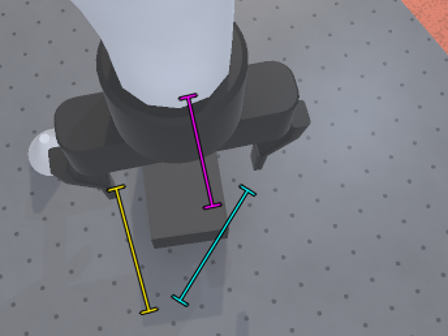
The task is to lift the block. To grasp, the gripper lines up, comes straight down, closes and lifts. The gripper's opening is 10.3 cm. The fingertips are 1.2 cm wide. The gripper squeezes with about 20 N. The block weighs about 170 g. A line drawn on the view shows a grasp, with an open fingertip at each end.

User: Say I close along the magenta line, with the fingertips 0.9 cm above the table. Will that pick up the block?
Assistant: No.
